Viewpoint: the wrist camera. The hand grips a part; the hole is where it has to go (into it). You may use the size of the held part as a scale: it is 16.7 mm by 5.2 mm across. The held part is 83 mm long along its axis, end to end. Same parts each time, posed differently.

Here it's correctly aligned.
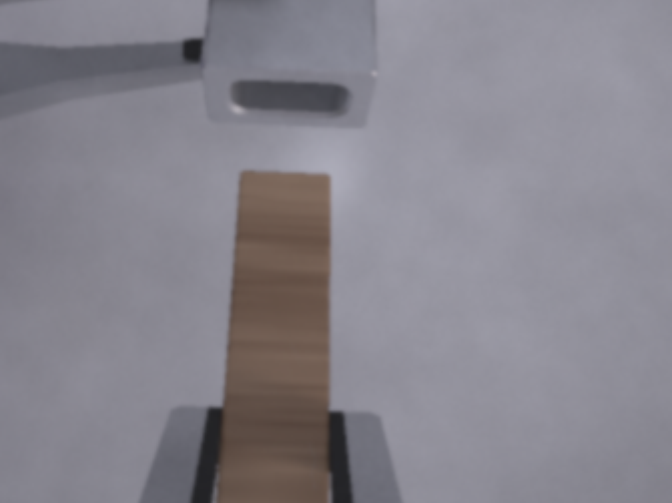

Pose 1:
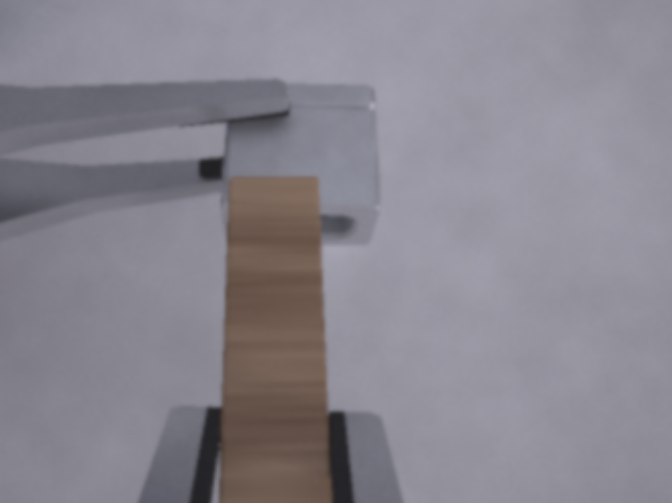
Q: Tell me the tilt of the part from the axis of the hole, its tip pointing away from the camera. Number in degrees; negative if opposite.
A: 2

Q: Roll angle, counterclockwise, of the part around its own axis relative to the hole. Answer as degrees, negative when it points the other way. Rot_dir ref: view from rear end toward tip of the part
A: 1

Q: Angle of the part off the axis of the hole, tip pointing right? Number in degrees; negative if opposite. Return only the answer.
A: -2

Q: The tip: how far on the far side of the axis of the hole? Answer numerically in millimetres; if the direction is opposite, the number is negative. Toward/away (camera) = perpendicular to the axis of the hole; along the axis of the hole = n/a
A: -22.5

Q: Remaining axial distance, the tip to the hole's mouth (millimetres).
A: 0.4 mm

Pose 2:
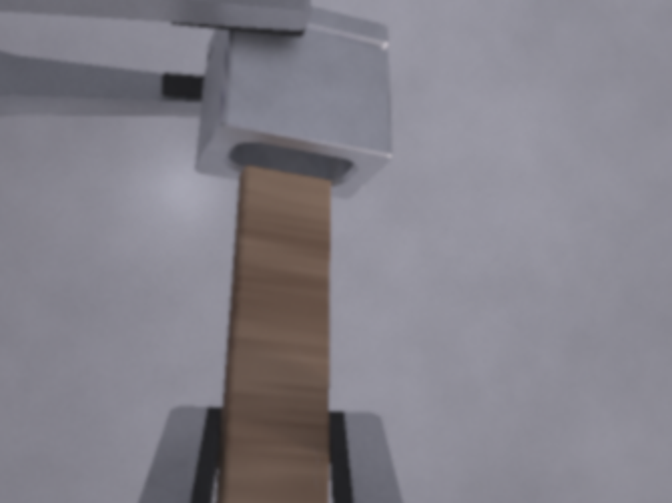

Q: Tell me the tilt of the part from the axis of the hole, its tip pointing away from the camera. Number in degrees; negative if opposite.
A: 0

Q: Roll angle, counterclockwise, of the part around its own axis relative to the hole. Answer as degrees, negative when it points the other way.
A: 0

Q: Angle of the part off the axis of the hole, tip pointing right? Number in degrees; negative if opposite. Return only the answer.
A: 0

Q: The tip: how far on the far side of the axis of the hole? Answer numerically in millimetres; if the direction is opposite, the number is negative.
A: -0.4

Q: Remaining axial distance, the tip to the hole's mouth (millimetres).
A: 2.6 mm

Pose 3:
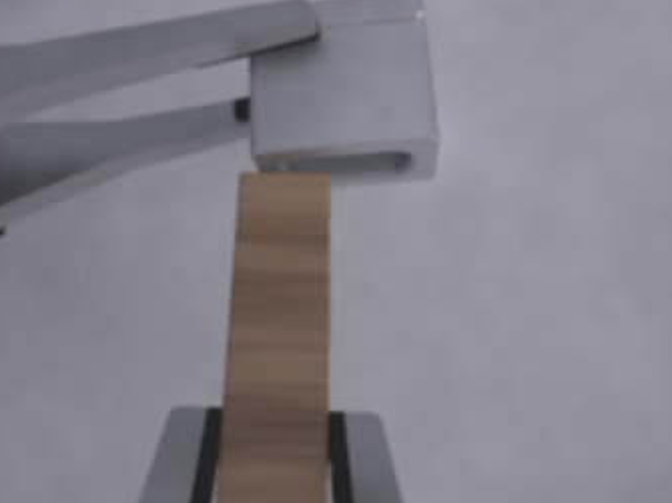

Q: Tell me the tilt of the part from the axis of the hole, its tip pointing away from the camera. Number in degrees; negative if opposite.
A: 5

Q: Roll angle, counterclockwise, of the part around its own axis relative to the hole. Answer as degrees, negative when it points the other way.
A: -5

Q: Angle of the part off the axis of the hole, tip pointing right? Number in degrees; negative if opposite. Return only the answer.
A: 4

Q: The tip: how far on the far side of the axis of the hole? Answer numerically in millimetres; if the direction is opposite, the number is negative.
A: 0.9

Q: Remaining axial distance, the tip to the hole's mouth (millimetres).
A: 0.8 mm

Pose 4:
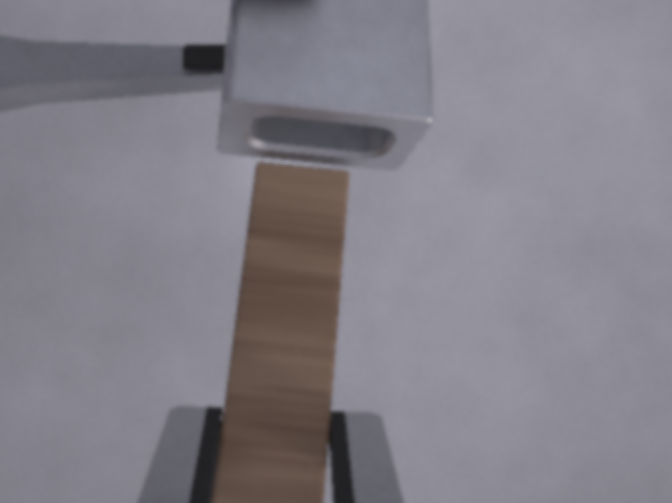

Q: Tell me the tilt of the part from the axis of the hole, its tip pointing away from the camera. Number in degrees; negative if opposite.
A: -2

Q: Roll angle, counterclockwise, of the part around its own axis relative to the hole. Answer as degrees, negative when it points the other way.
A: 7

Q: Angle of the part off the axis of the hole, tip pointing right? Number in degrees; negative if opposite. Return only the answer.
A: 4

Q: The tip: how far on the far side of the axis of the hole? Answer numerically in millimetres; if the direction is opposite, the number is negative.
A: 11.9

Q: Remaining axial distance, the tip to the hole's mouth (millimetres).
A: 0.7 mm

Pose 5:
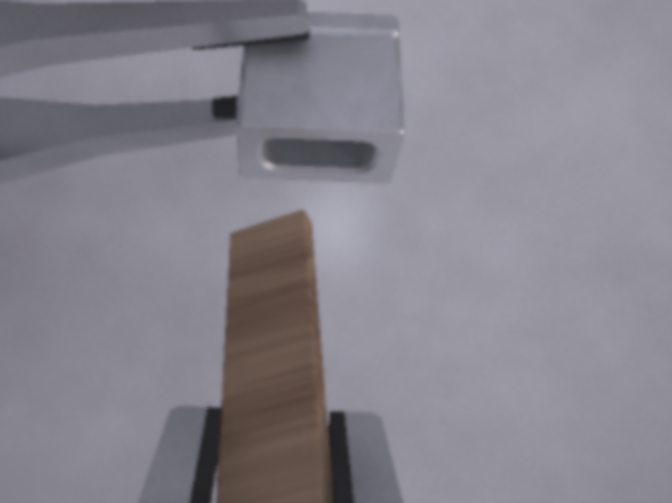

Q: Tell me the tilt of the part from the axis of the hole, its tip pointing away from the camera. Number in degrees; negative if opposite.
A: 21

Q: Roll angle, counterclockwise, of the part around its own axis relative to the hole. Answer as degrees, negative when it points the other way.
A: 24

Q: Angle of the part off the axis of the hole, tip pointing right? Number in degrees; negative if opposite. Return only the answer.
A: -3

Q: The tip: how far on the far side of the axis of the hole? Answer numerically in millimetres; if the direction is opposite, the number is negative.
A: 8.5

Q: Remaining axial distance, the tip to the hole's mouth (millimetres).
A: 12.2 mm

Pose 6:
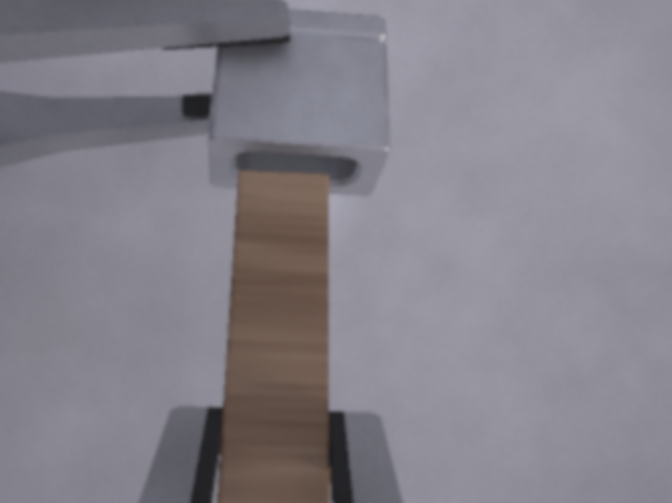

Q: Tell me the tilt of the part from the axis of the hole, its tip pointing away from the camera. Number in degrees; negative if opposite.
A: 0

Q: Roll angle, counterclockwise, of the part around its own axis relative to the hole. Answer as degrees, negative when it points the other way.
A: 1

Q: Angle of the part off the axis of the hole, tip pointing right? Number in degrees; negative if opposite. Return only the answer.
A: 0

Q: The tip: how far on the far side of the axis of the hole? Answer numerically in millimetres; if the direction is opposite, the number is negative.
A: -2.4

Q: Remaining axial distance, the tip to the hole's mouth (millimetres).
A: 2.8 mm

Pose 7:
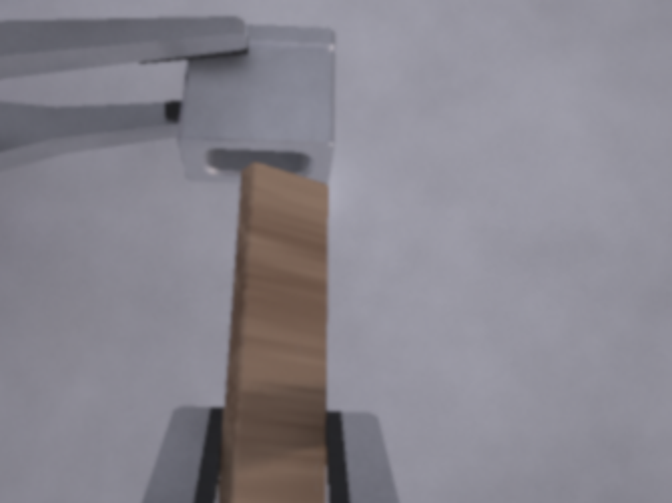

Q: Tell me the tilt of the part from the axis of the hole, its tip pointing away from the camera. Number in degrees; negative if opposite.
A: 0

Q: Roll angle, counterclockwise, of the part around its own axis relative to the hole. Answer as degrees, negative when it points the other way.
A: -31

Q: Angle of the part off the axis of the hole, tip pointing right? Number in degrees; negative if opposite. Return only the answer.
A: 0

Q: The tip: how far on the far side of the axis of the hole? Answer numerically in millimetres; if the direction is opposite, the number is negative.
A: -21.4

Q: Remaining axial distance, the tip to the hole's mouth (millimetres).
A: 13.0 mm
